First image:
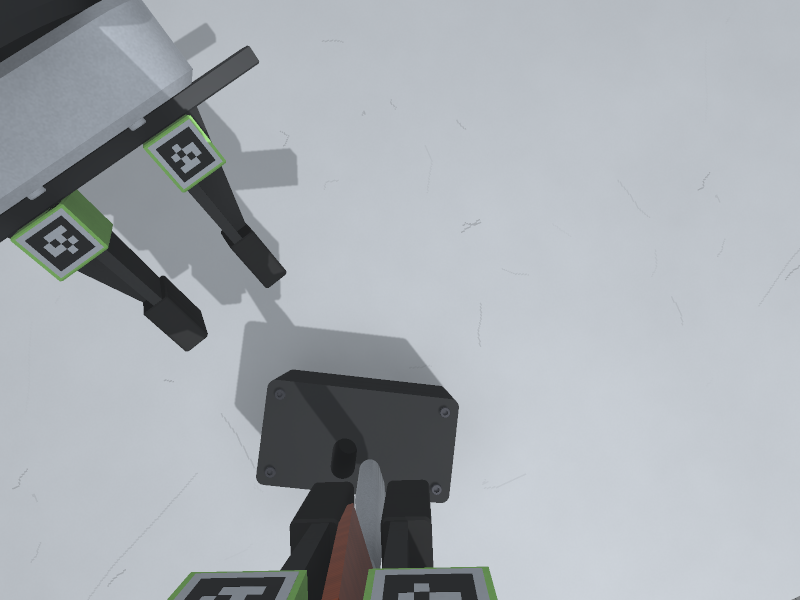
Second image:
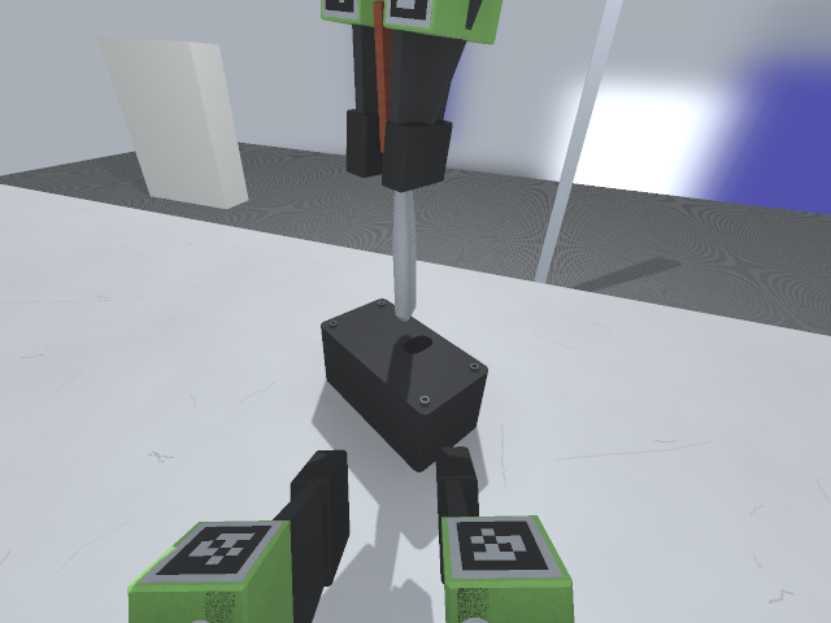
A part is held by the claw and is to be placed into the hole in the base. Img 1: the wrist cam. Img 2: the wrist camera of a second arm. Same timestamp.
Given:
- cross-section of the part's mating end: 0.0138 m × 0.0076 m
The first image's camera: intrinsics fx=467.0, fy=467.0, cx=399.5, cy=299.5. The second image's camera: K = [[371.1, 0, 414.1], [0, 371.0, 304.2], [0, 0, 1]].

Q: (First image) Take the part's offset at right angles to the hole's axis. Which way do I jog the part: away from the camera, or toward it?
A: toward
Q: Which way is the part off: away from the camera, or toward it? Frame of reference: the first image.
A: away
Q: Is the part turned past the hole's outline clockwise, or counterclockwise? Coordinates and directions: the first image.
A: counterclockwise
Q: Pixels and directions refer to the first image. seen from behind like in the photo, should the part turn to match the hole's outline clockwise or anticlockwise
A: clockwise
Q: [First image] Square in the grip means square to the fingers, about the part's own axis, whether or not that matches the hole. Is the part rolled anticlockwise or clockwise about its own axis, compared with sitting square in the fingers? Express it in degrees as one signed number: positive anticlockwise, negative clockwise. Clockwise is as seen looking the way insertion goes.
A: +16
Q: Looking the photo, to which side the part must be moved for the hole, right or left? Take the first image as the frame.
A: Left
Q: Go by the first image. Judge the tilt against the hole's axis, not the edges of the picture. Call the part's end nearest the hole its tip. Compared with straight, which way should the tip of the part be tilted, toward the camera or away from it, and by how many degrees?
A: Toward the camera, 4°
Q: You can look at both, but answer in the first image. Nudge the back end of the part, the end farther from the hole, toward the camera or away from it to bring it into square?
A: Away from it
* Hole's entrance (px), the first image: (343, 458)
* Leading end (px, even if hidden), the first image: (372, 475)
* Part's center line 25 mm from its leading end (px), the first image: (371, 495)
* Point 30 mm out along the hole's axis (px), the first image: (336, 485)
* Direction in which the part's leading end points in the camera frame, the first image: [-0.05, 0.11, 0.99]
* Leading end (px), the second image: (405, 316)
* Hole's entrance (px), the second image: (417, 344)
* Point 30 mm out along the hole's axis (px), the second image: (421, 290)
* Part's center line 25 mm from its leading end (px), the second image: (405, 271)
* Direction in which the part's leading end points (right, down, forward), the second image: [0.00, 0.82, 0.58]
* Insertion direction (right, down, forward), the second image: [-0.05, 0.84, 0.54]
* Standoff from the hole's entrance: 9 mm
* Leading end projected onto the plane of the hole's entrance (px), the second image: (405, 330)
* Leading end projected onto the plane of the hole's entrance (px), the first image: (372, 467)
